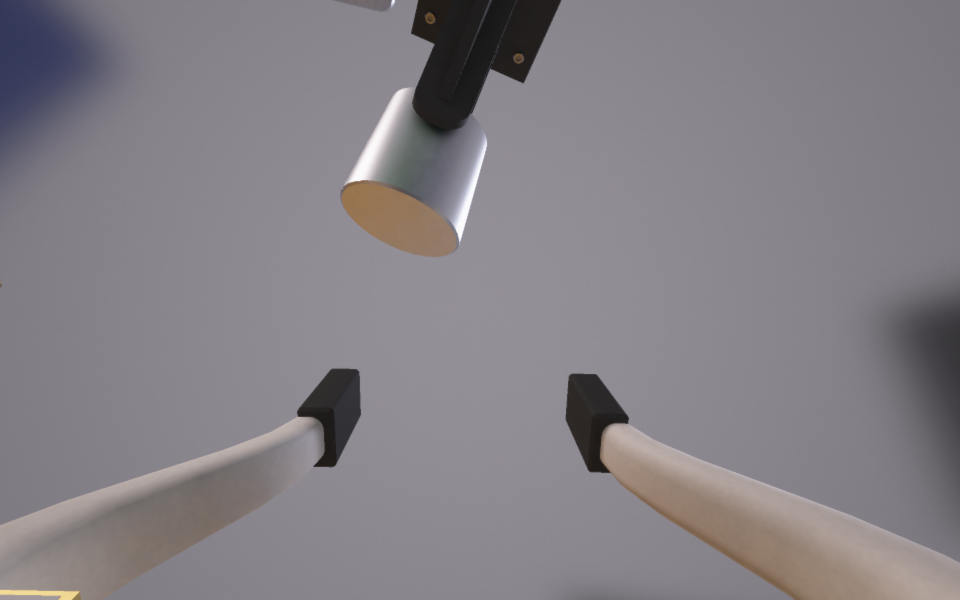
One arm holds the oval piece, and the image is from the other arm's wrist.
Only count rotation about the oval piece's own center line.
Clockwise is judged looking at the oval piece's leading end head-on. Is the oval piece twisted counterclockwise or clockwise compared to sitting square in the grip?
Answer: Clockwise
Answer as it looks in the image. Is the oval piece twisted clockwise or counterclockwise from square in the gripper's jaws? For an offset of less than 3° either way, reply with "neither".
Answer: Clockwise
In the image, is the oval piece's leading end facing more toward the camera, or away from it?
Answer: Toward
